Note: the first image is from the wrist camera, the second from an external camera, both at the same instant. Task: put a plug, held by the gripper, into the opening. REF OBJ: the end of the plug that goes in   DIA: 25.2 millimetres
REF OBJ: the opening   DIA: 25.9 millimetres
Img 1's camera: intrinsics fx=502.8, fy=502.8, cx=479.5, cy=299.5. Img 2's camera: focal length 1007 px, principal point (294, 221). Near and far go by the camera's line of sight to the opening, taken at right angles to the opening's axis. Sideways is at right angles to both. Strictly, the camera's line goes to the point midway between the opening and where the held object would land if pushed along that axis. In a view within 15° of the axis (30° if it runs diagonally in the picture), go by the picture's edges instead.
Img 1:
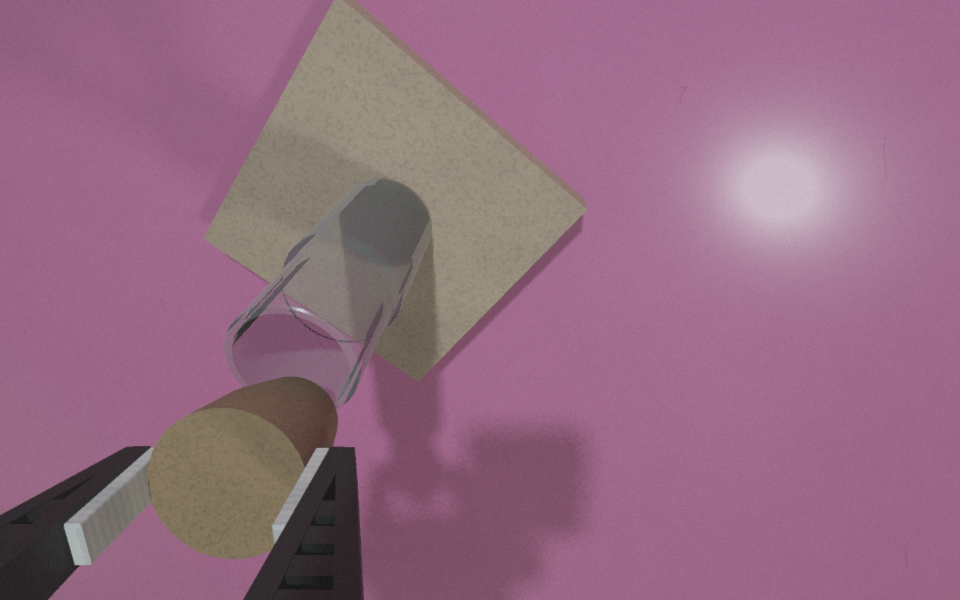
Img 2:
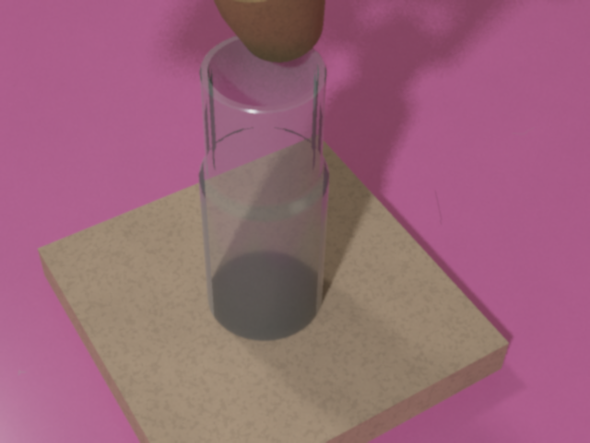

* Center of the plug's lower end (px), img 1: (293, 419)
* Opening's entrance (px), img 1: (291, 364)
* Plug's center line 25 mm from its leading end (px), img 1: (238, 474)
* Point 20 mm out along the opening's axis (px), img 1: (246, 431)
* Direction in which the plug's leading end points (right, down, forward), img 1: [0.01, -0.14, 0.99]
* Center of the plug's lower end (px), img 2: (282, 26)
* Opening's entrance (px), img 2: (263, 69)
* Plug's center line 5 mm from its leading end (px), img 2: (278, 14)
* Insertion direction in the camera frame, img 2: [-0.02, 0.68, 0.74]
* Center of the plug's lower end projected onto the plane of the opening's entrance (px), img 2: (282, 39)
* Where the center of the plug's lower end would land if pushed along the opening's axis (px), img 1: (300, 407)
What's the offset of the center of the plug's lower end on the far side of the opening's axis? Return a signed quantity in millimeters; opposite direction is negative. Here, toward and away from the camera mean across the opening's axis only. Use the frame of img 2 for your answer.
11.4
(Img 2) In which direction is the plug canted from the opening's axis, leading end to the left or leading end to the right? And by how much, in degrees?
Right, 11°
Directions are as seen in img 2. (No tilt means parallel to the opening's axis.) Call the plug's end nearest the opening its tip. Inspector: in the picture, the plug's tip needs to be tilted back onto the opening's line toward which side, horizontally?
Left
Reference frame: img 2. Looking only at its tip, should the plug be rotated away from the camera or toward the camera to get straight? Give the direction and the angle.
Toward the camera, 19°
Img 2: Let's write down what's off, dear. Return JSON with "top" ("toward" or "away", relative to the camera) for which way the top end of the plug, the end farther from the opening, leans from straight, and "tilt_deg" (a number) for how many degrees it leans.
{"top": "toward", "tilt_deg": 19}
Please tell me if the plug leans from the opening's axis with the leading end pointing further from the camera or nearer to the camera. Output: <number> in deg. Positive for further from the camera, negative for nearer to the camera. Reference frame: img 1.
20
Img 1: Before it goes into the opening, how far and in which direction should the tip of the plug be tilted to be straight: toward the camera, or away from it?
20° toward the camera
